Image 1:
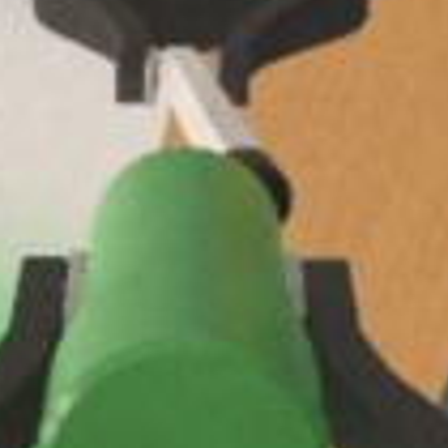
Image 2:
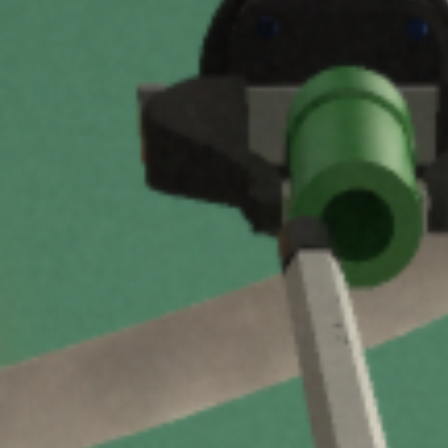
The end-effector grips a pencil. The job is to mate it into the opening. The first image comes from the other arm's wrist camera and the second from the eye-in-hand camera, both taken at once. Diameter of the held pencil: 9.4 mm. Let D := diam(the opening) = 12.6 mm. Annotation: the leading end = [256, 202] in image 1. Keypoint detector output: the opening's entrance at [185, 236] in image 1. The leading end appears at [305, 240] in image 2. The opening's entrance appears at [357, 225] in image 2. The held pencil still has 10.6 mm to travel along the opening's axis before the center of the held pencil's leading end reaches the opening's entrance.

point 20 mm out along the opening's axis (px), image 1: [186, 185]
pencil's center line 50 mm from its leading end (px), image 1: [216, 132]
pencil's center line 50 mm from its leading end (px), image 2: [337, 386]
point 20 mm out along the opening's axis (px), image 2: [360, 264]
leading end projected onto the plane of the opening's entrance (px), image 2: [305, 220]
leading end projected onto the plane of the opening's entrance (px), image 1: [259, 229]
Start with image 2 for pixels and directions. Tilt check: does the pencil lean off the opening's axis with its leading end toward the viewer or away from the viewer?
toward
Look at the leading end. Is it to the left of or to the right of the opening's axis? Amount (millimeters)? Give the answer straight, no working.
left, 9 mm
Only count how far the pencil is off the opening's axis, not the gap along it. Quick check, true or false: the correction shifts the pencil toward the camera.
False
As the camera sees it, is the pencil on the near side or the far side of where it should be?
the near side
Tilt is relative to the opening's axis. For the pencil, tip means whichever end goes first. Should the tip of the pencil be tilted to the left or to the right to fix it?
The tip should be tilted to the right.
